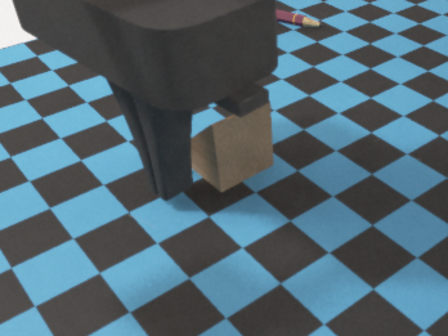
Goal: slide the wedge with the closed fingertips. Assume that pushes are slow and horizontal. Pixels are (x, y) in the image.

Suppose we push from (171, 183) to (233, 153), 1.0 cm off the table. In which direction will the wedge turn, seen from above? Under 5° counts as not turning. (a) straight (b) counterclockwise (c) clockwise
b
